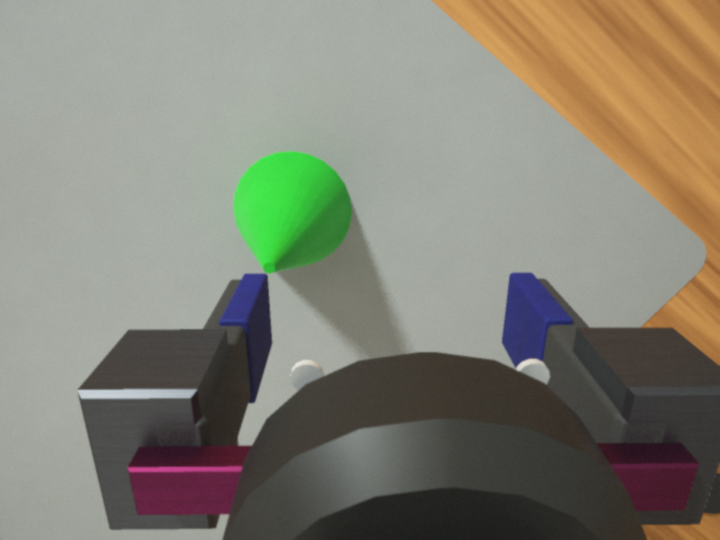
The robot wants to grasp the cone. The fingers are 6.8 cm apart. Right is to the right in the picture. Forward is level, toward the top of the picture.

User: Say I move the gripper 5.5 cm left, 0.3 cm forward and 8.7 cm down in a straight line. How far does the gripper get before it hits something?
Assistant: About 9.6 cm
